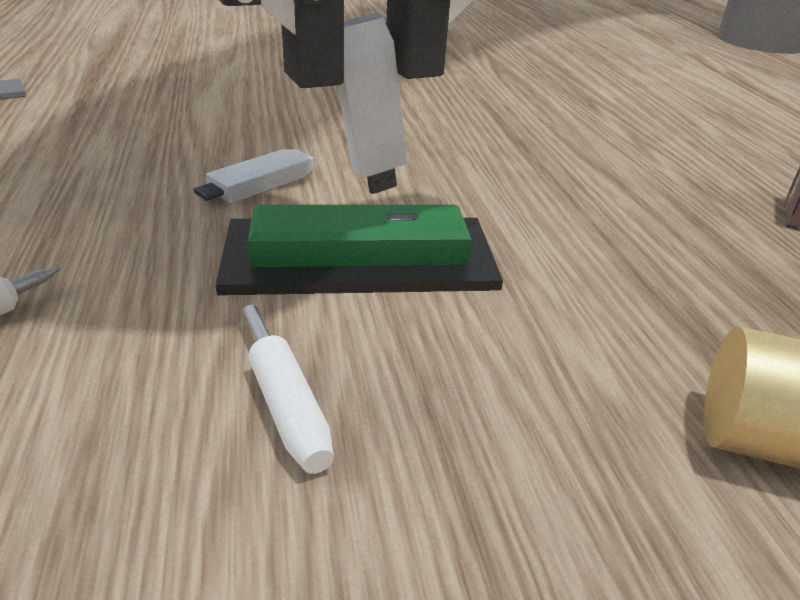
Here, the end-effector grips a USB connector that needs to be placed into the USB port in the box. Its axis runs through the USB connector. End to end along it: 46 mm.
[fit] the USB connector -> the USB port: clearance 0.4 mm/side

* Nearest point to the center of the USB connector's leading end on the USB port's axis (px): [403, 181]
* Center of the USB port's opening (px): [401, 217]

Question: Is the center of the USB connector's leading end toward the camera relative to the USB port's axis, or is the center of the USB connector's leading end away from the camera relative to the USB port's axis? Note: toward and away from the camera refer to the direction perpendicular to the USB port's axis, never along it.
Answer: Toward

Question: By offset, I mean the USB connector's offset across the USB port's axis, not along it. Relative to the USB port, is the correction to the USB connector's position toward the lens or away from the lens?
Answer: Away from the lens
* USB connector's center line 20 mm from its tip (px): [373, 122]

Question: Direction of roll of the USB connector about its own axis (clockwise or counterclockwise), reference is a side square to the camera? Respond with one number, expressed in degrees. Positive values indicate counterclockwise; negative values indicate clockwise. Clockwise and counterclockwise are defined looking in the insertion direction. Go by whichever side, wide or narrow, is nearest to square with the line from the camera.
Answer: 19

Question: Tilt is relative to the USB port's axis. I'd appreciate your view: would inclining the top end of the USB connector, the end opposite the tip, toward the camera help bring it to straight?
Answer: No

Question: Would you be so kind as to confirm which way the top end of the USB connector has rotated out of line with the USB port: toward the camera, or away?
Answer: Toward
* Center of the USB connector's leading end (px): [383, 188]
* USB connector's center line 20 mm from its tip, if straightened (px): [386, 119]
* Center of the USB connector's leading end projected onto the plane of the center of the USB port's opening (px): [381, 224]
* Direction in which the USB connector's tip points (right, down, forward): [0.11, 0.76, 0.64]
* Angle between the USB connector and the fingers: 10°

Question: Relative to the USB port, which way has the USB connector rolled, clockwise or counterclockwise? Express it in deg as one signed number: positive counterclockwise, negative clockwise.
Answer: 19

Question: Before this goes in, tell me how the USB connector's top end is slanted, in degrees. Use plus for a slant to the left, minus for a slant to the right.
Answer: +9°

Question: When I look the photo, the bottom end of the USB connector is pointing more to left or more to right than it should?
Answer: right
